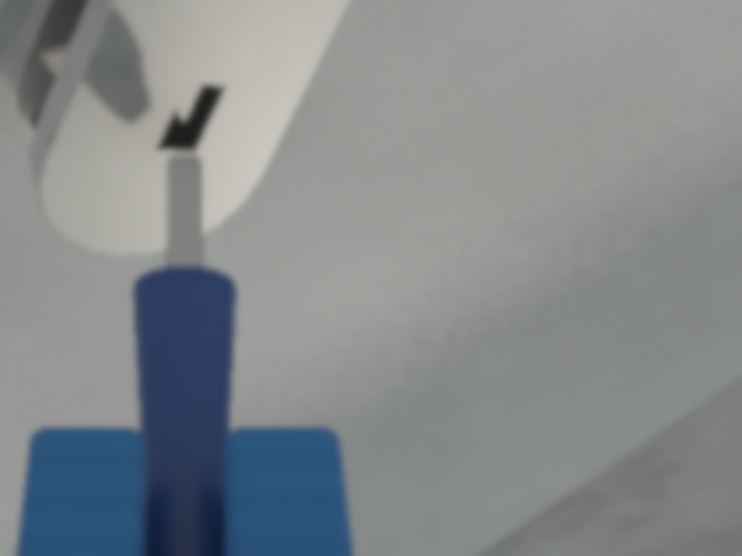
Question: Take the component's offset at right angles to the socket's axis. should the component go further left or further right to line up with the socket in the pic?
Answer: further right

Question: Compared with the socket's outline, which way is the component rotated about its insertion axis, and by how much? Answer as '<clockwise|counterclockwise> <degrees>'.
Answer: counterclockwise 23

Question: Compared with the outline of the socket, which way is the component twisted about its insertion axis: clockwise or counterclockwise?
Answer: It's twisted counterclockwise.

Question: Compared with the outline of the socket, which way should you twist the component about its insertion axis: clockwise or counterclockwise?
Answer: Twist it clockwise.

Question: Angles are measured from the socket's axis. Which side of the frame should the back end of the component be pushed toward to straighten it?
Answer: Right

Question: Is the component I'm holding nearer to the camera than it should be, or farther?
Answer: It's farther than it should be.

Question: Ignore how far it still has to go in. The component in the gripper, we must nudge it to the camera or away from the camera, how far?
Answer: To the camera, 2 mm.

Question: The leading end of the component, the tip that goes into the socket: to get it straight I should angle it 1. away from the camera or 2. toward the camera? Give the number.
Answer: 1
